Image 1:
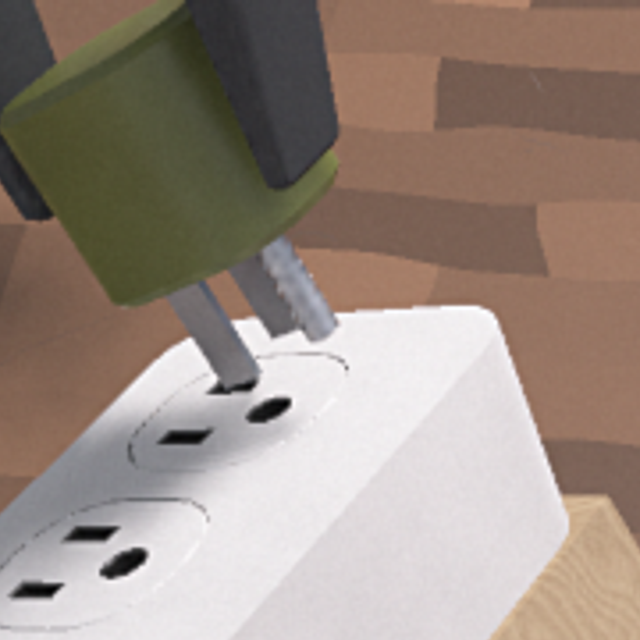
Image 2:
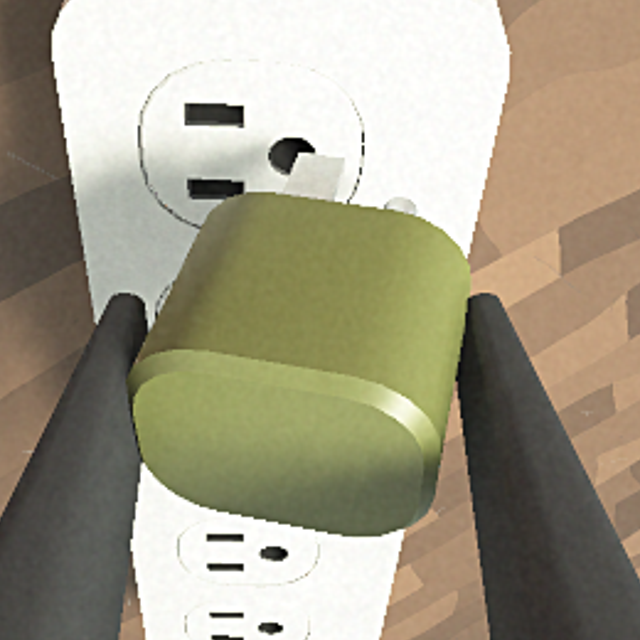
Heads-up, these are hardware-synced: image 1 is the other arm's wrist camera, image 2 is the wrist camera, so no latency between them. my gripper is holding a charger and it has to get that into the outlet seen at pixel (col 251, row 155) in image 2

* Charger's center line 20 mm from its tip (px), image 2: [327, 299]
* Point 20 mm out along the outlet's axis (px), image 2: [245, 246]
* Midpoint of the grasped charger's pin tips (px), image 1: [294, 347]
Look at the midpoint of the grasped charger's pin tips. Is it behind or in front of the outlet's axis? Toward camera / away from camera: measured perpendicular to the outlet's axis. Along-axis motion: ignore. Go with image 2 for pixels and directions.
Behind
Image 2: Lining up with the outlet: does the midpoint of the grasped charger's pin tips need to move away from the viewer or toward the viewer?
Toward
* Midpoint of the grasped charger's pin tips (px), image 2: [358, 202]
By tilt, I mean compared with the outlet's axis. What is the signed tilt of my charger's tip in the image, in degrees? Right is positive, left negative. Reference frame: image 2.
13°
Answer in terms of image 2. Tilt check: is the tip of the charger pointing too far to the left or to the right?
right
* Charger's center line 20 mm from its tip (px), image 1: [214, 218]
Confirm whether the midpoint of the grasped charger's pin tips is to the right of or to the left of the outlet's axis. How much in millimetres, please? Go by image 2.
15.0 mm right
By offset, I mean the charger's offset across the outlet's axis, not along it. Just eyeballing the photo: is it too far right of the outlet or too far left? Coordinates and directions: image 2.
It's too far right.
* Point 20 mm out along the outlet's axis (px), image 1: [181, 285]
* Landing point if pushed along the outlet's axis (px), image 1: [320, 408]
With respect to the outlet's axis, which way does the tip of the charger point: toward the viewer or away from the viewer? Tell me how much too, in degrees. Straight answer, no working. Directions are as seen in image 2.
1° away
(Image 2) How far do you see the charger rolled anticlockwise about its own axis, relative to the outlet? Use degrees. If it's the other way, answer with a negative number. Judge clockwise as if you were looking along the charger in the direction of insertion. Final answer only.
+3
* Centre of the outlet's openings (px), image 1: [236, 410]
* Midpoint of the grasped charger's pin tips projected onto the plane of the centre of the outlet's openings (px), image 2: [356, 160]
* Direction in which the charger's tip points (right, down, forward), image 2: [0.23, -0.71, 0.66]
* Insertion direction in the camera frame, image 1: [0.36, 0.75, 0.55]
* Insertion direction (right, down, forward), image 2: [0.00, -0.75, 0.67]
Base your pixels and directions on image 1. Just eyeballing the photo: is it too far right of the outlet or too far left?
It's too far right.
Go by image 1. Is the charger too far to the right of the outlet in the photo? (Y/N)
Y
